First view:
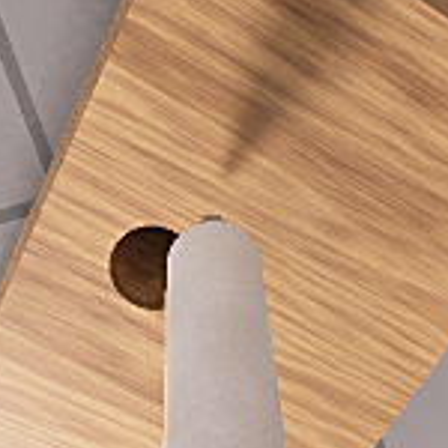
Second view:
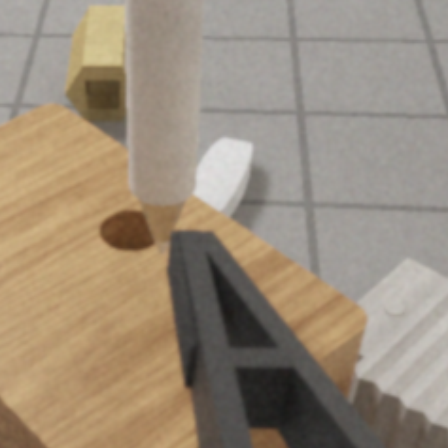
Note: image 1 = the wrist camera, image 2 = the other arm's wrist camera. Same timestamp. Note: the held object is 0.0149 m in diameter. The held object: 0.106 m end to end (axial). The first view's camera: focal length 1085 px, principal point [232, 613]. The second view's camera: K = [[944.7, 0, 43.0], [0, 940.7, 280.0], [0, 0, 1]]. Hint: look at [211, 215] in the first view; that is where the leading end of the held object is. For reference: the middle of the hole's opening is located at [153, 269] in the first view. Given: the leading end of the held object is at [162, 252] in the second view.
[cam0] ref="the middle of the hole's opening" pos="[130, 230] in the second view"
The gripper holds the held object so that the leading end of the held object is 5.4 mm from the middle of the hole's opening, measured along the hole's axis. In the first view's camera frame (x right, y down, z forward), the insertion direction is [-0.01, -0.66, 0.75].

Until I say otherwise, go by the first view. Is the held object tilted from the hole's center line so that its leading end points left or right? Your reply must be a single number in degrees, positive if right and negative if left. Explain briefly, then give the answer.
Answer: Leading end at [211, 215]
50 mm back along its center line: [219, 357]
If it were straight, that would be at [210, 353]
The difference has a component of 9.0 px right
At about 7.27 px/mm, that's 9.0 / 7.27 = 1.2 mm
Its tail end leans asin(1.2 / 50) = 1° that way, so its leading end points left
Final answer: -1
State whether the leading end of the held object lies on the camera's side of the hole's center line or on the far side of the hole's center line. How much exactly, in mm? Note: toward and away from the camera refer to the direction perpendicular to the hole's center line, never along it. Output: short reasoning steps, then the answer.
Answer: The first view: leading end at [211, 215], hole at [153, 269]
The second view: leading end at [162, 252], hole at [130, 230]
Let g be the gap along the axis, d the offset away from the first view's camera, and s the offset to the right in the first view
s ≈ 9.7 mm
In the first view it looks -10.1 mm out along the axis: 0.4 g + 0.91 d - 0.05 s = -10.1
In the second view it looks -5.3 mm out along the axis: 0.75 g + 0.28 d - 0.59 s = -5.3
Solving: g = 5.4 mm, d = -12.9 mm
Final answer: Camera's side, 12.9 mm
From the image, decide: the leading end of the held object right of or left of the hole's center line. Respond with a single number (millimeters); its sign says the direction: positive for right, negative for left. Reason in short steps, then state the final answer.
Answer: Leading end at [211, 215], hole at [153, 269]
Gap along the axis ≈ 5.4 mm
Pushed straight in, it lands at [211, 203]
Its miss has a component of 54.4 px right
Scale that way ≈ 5.59 px/mm
Offset = 54.4 / 5.59 = 9.7 mm
Final answer: +9.7
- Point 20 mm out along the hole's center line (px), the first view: [148, 318]
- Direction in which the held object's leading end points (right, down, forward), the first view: [-0.04, -0.66, 0.75]
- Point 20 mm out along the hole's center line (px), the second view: [131, 167]
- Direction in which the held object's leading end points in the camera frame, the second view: [0.08, 0.70, 0.70]
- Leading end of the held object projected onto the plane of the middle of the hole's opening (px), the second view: [161, 268]
